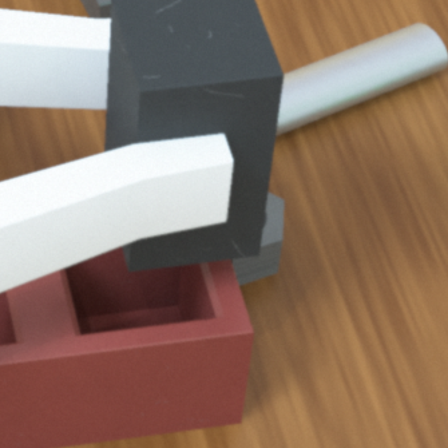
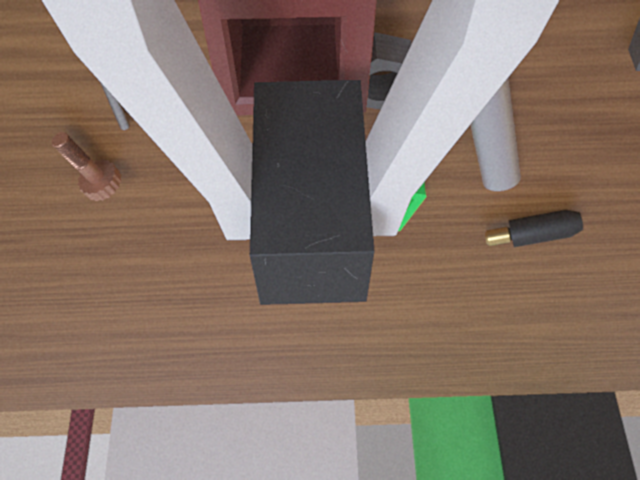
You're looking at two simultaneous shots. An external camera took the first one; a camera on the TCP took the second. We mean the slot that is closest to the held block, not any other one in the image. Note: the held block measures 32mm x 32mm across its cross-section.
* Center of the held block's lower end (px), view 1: (179, 217)
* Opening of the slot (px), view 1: (134, 271)
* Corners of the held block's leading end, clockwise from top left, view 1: (103, 178), (228, 164), (259, 256), (128, 273)
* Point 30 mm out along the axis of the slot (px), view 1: (140, 185)
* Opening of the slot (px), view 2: (286, 63)
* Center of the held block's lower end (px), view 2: (308, 115)
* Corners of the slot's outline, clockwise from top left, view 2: (226, 23), (341, 20), (338, 98), (239, 101)
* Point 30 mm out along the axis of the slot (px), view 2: (287, 140)
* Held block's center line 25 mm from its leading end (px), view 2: (310, 179)
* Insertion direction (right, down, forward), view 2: [-0.03, -0.87, 0.49]
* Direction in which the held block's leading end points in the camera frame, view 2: [-0.03, -0.87, 0.49]
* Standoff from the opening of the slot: 10.8 mm
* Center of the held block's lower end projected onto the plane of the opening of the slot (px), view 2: (307, 89)
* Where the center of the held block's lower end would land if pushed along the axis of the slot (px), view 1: (177, 246)
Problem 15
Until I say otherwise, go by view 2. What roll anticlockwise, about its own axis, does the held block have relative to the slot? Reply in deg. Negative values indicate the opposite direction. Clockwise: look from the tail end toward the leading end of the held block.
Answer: 0
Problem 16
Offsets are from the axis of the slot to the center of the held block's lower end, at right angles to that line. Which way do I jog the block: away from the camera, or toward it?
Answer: toward
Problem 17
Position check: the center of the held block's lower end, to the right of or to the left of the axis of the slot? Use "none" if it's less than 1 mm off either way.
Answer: Right
